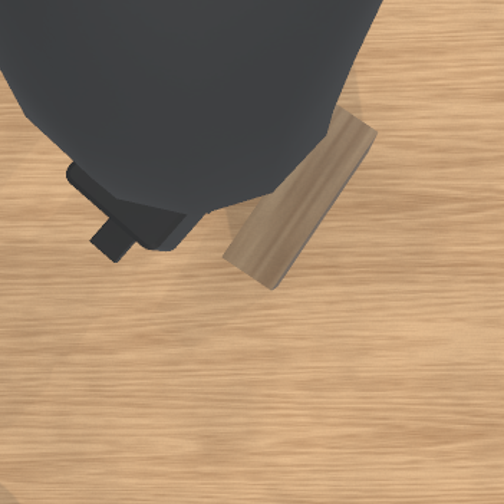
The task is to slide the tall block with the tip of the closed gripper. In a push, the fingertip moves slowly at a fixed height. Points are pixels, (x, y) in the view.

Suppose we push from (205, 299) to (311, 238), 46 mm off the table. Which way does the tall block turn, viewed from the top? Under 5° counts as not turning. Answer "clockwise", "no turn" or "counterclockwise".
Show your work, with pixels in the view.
In the view, it goes mostly right.
The center of mass is at (300, 200).
The push's line passes below the center of mass.
Pushing right, below the center of mass, turns it counterclockwise.
Answer: counterclockwise
